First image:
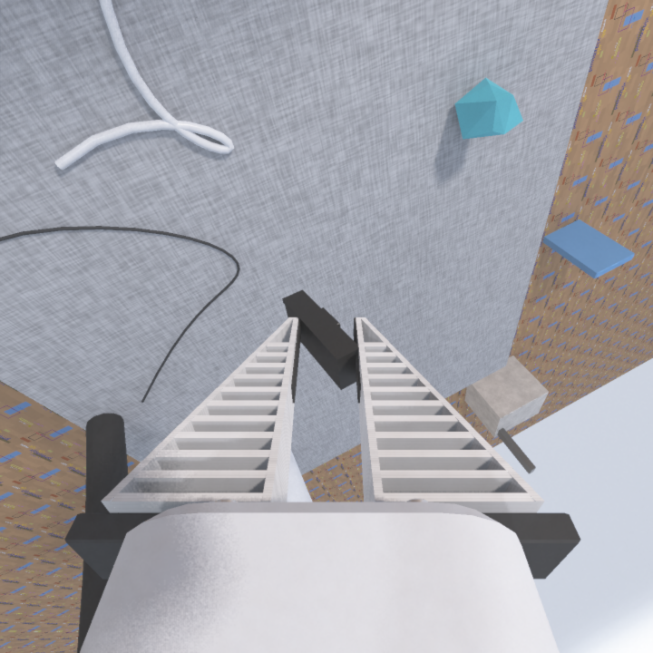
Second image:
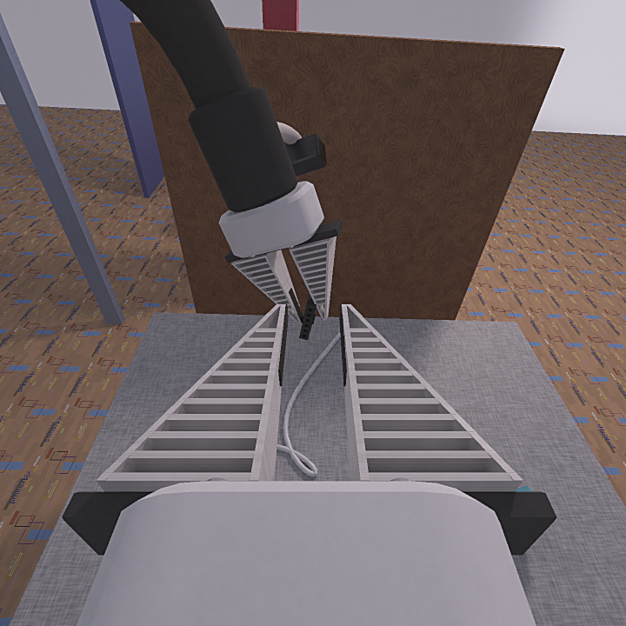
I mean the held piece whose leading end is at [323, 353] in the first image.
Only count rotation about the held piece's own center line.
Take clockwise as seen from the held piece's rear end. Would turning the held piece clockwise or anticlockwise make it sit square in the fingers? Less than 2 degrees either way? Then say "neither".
clockwise
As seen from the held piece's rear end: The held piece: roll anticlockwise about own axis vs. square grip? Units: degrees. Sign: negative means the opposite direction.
31
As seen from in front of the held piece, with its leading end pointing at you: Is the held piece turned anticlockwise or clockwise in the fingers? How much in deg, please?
clockwise, 31 degrees
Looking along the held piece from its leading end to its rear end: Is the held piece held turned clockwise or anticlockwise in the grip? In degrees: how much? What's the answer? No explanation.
clockwise, 31 degrees
